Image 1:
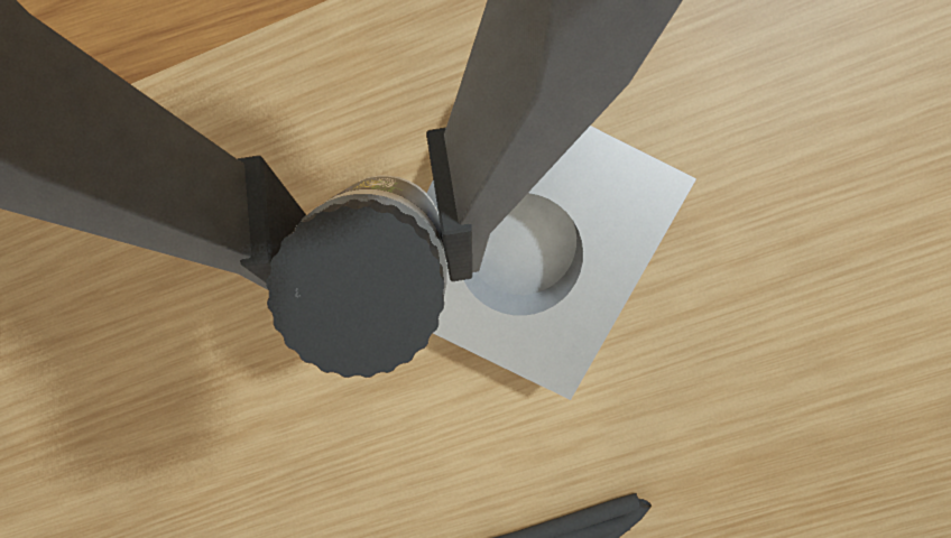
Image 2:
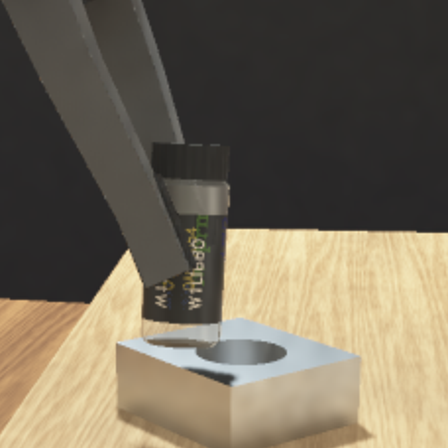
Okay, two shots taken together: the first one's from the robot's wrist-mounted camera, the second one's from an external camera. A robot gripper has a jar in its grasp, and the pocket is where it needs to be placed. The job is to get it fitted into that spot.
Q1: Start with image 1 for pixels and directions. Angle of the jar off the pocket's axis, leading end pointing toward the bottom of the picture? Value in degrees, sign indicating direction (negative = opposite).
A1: 1
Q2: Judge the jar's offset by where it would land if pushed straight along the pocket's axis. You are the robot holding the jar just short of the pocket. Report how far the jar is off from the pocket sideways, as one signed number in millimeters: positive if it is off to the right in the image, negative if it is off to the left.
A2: -35.6 mm
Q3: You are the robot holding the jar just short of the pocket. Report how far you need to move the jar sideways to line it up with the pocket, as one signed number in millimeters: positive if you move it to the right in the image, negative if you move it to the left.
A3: +35.6 mm
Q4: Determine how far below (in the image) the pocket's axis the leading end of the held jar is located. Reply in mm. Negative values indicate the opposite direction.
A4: -8.5
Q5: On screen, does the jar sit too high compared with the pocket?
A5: Yes
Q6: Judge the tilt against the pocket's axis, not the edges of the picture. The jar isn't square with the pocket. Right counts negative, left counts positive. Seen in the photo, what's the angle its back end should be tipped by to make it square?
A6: 8°
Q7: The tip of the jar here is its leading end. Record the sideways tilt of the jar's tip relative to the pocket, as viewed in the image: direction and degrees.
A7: Left, 8°
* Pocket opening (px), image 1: [519, 255]
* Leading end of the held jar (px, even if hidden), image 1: [386, 230]
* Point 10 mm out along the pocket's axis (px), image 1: [519, 262]
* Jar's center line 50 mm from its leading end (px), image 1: [369, 267]
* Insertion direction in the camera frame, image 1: [0.07, -0.21, 0.97]
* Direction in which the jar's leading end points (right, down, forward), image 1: [-0.07, -0.20, 0.98]
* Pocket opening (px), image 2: [241, 351]
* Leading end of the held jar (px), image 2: [180, 343]
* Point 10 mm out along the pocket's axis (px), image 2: [241, 326]
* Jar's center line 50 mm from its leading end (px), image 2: [187, 205]
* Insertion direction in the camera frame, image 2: [0.01, 0.95, 0.31]
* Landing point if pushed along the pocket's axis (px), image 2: [180, 373]
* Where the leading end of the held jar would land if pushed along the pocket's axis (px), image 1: [394, 224]
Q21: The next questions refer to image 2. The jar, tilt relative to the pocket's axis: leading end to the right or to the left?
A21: Left
